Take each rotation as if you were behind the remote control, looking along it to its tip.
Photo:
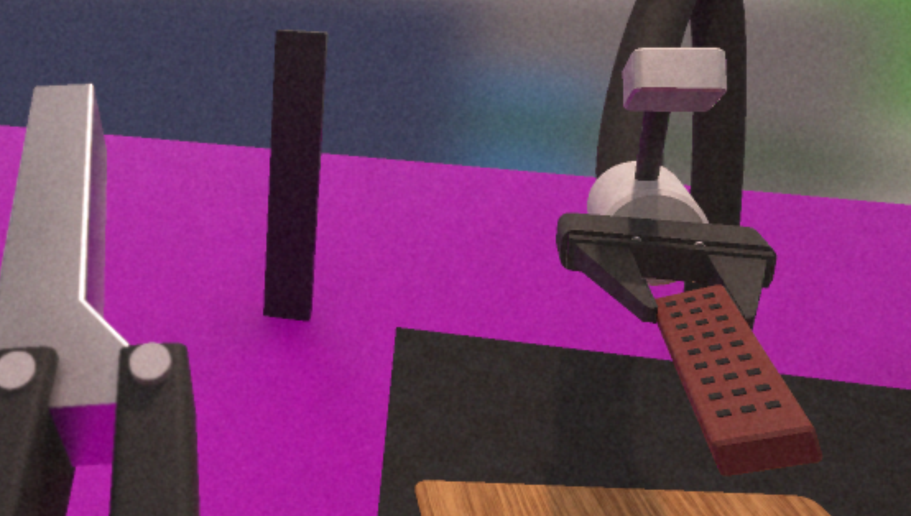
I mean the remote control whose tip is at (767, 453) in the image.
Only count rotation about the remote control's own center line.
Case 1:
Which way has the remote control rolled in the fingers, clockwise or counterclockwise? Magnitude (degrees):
Clockwise, 21 deg
